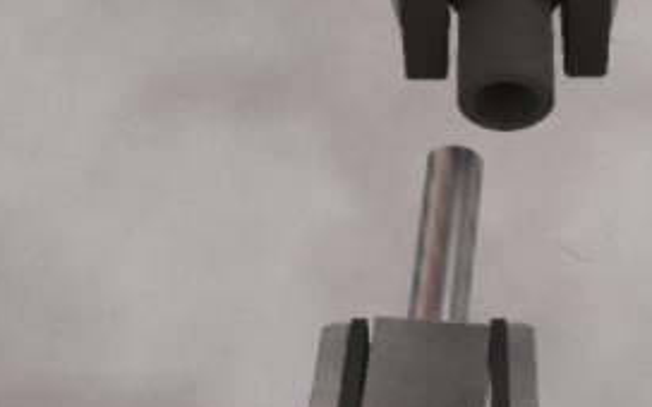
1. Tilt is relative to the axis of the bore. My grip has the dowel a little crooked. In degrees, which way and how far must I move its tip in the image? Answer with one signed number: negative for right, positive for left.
5°
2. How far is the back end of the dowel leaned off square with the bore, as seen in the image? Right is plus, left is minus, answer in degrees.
-5°
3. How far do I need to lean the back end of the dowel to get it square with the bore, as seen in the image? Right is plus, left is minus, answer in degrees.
5°
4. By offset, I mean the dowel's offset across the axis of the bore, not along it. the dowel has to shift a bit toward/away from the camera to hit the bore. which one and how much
toward, 8.3 mm
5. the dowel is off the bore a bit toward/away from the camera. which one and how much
away, 8.3 mm
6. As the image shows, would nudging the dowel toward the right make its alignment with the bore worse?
No
